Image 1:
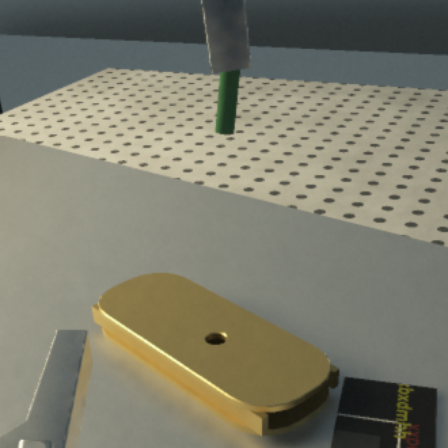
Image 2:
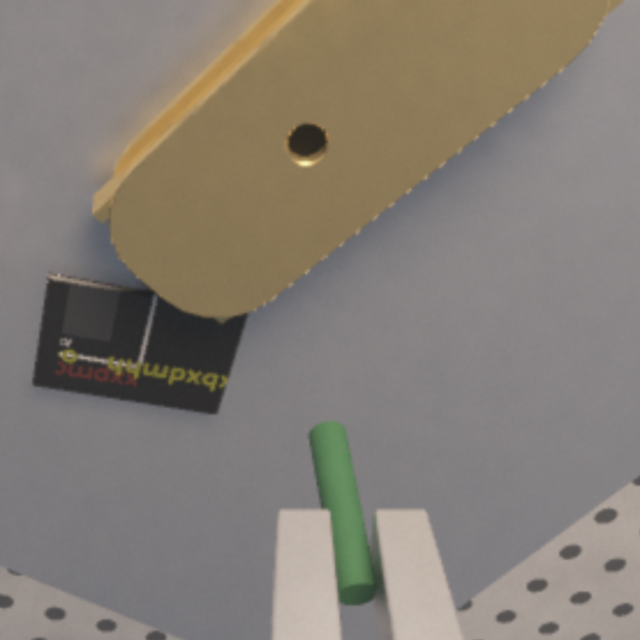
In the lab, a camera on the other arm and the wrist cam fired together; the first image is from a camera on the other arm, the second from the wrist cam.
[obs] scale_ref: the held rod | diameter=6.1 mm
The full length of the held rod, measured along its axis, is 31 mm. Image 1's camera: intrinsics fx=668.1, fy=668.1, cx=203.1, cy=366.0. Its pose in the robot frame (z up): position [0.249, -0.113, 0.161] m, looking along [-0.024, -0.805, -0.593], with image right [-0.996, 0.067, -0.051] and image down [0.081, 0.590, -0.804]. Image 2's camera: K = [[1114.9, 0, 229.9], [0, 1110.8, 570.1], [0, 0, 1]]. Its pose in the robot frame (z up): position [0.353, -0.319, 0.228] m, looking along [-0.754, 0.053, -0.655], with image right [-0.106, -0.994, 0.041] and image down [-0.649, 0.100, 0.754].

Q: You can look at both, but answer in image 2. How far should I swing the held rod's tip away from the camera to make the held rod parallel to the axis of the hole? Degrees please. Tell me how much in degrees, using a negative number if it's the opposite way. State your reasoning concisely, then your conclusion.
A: If it were straight, the held rod would be seen about 43° from end-on
It's seen about 50° from end-on
Its tail end leans 50 - 43 = 7° farther from the camera, so its tip points closer to the camera
Answer: 7

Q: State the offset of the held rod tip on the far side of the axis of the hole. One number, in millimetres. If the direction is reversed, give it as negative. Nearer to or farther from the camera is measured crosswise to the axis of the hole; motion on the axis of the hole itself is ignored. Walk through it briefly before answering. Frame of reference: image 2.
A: Image 2: tip at [327, 433], hole at [307, 144]
Image 1: tip at [224, 132], hole at [216, 338]
Let g be the gap along the axis, d the offset away from image 2's camera, and s the offset to the right in image 2
s ≈ -4.6 mm
In image 2 it looks 43.5 mm out along the axis: 0.48 g + 0.88 d + 0.02 s = 43.5
In image 1 it looks 65.1 mm out along the axis: 0.83 g + 0.08 d + 0.55 s = 65.1
Solving: g = 81.0 mm, d = 5.4 mm
Answer: 5.4
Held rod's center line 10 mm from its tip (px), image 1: [227, 99]
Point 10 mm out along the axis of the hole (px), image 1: [215, 316]
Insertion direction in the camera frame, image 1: [0.05, 0.80, 0.59]
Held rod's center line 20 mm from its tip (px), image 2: [346, 534]
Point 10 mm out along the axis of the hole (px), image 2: [311, 169]
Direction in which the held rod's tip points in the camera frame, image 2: [-0.09, -0.83, 0.55]
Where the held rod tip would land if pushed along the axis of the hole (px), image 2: [289, 172]
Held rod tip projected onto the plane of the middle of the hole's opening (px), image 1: [231, 343]
